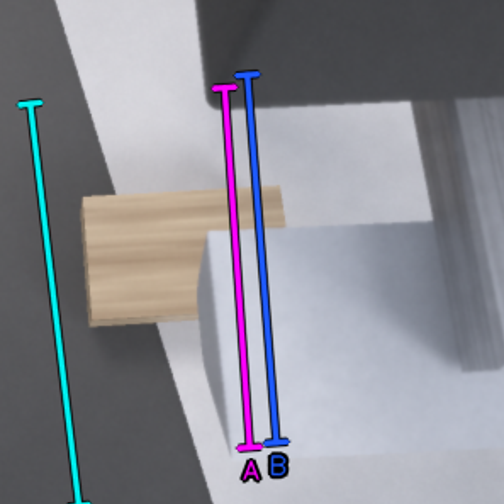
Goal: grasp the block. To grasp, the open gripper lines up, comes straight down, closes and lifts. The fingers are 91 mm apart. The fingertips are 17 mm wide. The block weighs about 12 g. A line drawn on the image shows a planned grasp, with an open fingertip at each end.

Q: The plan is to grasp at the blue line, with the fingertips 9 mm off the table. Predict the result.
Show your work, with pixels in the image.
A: Open fingertips: (247, 74) and (276, 442)
Way in: clear.
The fingers overlap it by 6 mm from their tips.
Width at the pads: 29 mm
Once gripped, the pads press on it head-on.
Weight: about 12 g
Center of mass: (182, 257), 19 mm horizontally from the middle of where it's gripped
The pads can hold that.
Answer: It's held firmly, and lifts cleanly.
